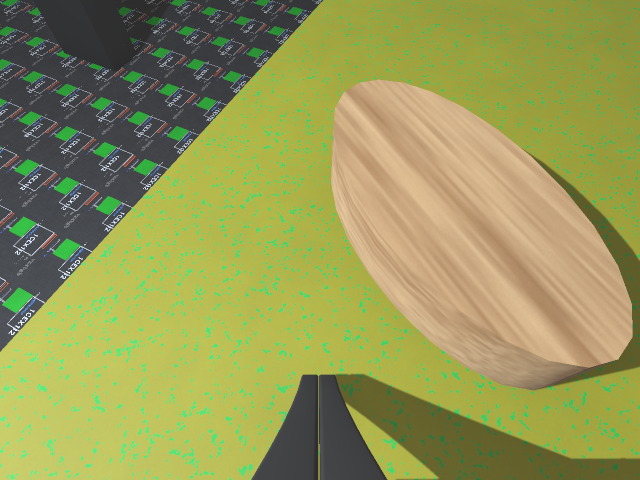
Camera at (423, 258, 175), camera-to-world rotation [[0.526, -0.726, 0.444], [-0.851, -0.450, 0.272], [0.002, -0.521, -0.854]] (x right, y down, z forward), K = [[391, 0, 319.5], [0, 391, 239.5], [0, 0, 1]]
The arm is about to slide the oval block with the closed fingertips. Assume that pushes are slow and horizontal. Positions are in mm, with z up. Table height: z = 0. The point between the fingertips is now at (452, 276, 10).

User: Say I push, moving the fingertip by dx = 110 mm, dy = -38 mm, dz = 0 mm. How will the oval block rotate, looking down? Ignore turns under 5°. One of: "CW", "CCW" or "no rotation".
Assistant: CCW

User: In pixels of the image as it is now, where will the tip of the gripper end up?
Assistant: (496, 229)
